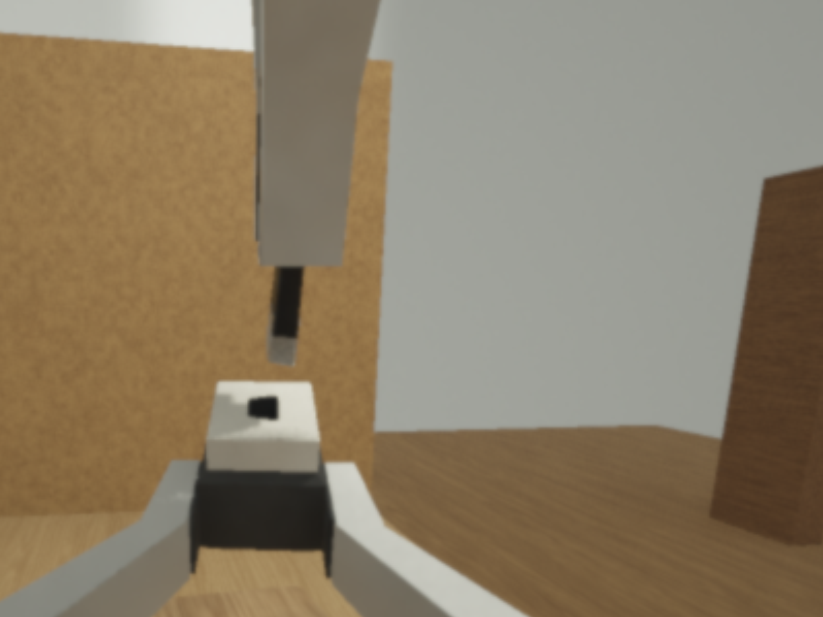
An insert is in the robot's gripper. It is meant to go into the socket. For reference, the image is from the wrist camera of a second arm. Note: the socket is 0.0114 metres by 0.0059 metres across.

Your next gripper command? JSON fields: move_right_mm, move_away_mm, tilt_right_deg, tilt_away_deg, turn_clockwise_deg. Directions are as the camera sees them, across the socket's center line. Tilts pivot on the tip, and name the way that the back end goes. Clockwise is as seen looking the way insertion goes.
{"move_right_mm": -2.7, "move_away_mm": 0.1, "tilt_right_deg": -4, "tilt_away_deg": 0, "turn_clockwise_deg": 3}
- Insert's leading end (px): [279, 355]
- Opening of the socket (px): [263, 407]
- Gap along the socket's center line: 10 mm
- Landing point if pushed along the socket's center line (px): [277, 407]
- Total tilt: 4°
